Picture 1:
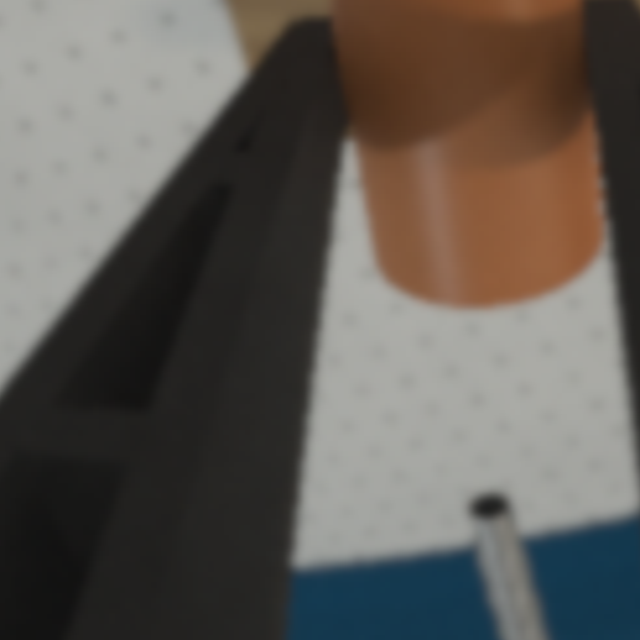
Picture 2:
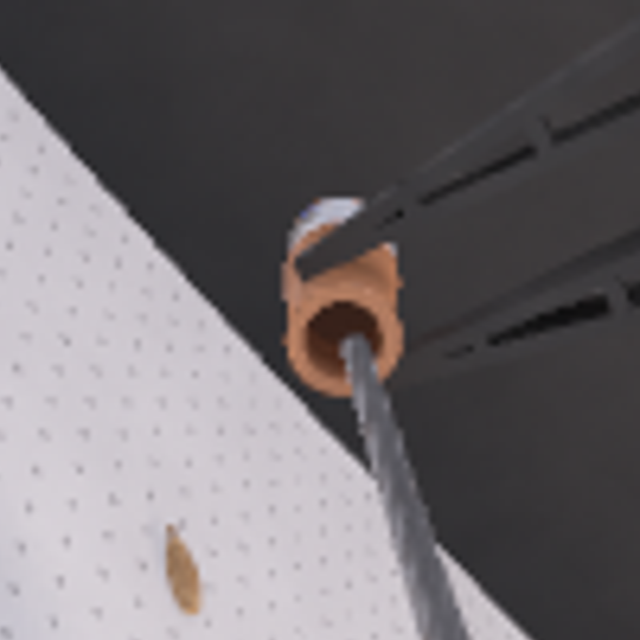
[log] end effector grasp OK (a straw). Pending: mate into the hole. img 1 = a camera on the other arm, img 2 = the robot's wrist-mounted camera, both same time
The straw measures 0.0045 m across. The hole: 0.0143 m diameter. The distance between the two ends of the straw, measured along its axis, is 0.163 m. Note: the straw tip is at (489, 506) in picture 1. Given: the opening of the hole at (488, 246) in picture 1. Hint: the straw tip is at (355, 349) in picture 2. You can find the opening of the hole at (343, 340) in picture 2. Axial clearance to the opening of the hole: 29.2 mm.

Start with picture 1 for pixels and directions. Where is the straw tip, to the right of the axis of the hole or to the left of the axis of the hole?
Left
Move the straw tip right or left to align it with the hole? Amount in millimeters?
3.9 mm right
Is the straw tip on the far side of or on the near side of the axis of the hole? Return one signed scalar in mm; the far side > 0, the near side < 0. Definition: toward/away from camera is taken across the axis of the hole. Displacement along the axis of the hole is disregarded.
-3.3
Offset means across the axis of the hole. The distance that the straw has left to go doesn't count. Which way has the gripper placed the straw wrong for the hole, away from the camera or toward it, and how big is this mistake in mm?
Toward the camera, 3.3 mm.
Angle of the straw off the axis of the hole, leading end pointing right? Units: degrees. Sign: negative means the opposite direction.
-2.7
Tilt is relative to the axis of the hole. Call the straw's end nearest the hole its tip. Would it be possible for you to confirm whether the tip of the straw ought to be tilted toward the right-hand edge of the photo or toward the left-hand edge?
It ought to be tilted toward the right-hand edge.
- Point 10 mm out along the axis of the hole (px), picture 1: (501, 333)
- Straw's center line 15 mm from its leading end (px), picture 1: (515, 603)
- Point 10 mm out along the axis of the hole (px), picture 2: (343, 352)
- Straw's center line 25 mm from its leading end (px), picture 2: (368, 391)
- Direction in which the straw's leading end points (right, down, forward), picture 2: [-0.29, -0.26, 0.92]
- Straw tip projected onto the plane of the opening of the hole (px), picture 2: (353, 313)
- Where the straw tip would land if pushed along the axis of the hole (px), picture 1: (448, 271)
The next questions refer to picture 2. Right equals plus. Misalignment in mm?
2.0 mm
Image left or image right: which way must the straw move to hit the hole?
Image left
